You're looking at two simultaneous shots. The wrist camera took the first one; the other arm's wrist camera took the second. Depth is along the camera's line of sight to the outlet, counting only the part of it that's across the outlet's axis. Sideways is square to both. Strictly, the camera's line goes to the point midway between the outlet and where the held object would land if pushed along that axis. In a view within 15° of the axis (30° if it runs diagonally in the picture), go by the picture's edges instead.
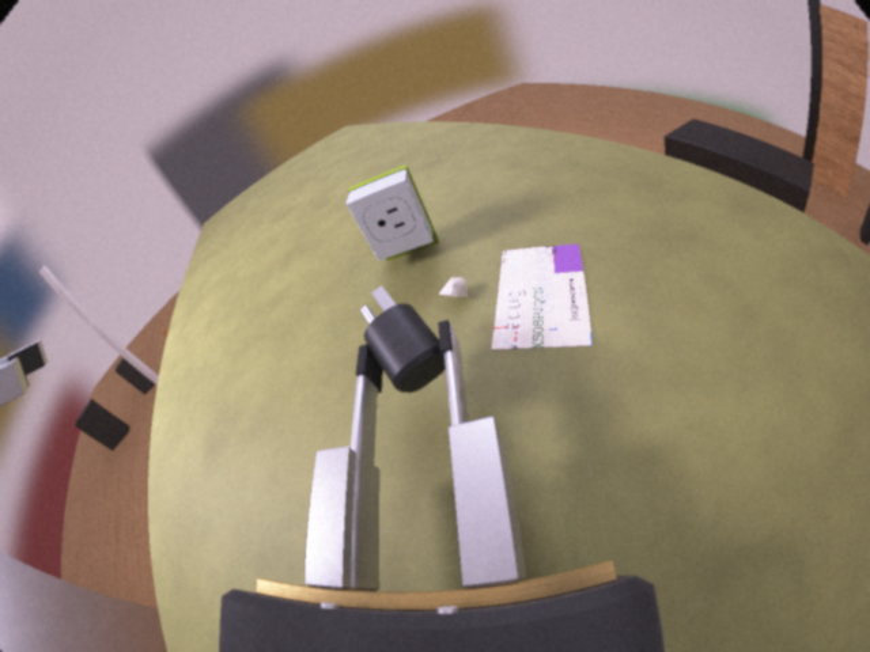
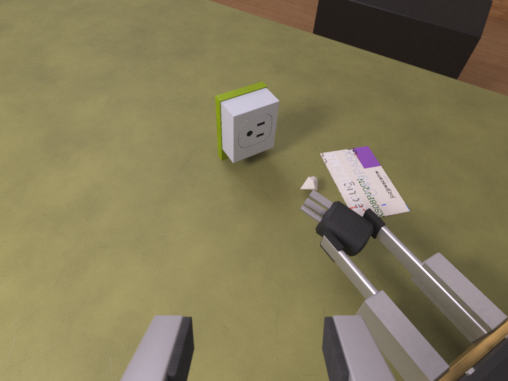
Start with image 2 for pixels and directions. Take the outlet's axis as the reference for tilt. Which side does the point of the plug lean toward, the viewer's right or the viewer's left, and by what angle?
The viewer's left, 15.1°
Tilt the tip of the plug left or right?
Right
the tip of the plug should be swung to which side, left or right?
right
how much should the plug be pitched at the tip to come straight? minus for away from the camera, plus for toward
-24.8°
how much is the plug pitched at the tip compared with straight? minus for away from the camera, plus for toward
+24.8°
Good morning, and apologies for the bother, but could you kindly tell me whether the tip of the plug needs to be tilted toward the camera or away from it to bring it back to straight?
Away
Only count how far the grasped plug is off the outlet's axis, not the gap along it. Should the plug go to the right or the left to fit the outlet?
It should go to the right.
